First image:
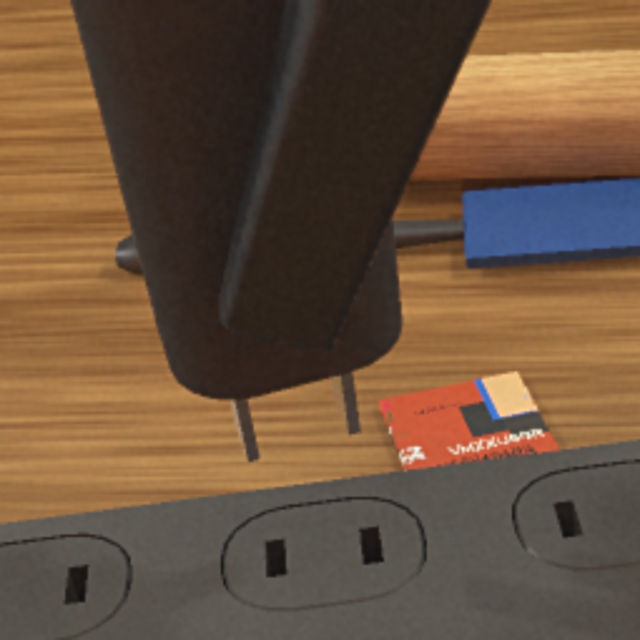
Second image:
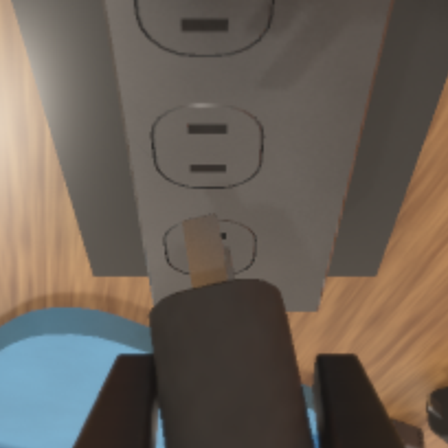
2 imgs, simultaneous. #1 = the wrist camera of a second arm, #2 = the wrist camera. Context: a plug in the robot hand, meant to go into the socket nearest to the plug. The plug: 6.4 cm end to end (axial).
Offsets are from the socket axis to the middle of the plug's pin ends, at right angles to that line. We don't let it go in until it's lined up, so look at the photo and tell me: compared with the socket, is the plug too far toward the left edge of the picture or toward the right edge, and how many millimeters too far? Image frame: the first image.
Toward the left edge, 0.6 mm

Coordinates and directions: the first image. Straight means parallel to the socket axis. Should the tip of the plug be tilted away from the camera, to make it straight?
No

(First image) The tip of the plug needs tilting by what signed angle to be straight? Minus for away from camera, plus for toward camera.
+9°

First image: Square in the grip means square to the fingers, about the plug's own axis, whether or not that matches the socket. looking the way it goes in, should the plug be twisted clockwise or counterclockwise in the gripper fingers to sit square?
clockwise

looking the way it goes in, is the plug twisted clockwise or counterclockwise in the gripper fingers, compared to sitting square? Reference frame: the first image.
counterclockwise

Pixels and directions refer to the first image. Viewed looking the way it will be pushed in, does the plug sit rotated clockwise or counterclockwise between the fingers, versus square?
counterclockwise

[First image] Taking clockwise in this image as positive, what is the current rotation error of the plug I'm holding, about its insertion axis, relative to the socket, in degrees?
-11°

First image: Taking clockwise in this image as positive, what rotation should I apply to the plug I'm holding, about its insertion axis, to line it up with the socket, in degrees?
+11°
